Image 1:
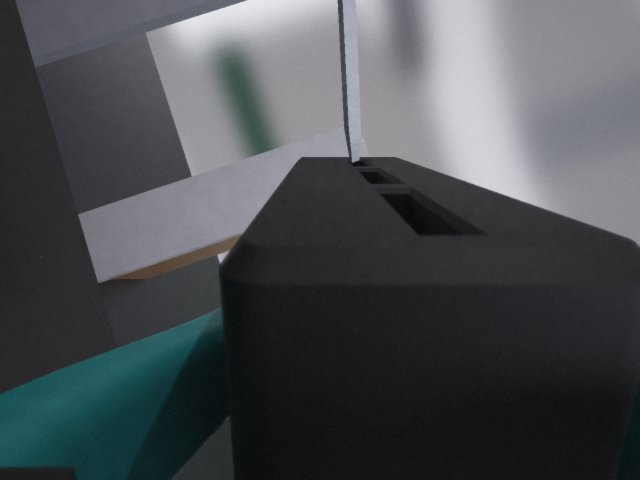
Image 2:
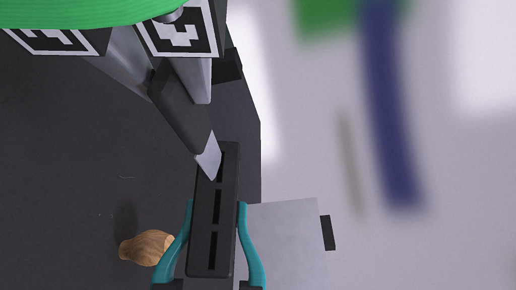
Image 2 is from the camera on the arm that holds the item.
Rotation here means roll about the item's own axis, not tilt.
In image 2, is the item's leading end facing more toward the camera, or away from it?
away
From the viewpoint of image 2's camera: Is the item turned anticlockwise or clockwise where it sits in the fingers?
clockwise
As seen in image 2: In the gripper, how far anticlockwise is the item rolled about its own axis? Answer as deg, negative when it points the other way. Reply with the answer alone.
-15
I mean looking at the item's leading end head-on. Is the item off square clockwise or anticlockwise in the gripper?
anticlockwise
